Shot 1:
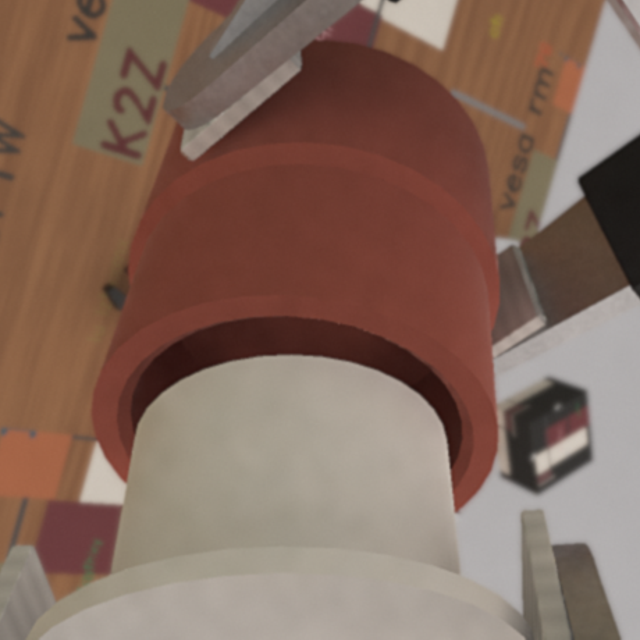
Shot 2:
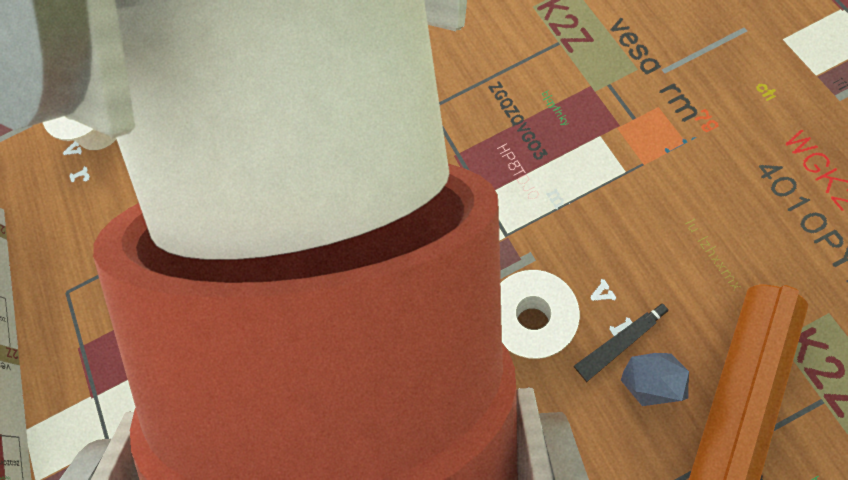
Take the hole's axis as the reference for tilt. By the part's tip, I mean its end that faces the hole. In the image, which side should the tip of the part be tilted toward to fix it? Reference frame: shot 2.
Left
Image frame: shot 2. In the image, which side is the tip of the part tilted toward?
Right
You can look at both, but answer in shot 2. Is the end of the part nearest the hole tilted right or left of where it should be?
right
